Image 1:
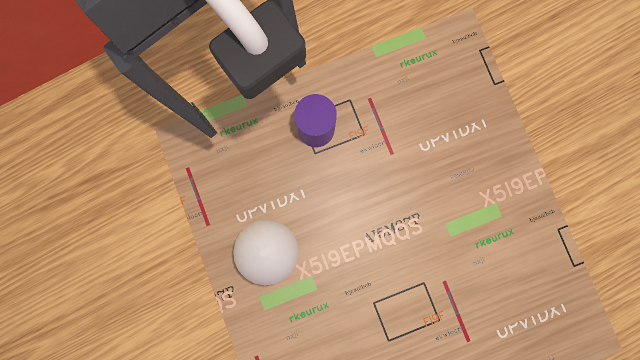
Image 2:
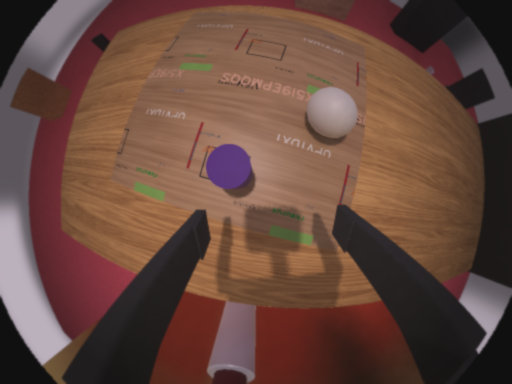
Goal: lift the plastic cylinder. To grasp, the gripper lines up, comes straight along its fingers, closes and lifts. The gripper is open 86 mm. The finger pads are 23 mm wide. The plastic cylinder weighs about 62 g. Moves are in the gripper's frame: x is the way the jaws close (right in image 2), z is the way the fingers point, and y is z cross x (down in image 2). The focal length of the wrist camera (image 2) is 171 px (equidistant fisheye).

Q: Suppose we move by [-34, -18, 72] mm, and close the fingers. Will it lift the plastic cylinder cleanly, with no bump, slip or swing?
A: Yes.

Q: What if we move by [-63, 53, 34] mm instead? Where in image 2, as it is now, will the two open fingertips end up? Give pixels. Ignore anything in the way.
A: [169, 249] and [248, 252]
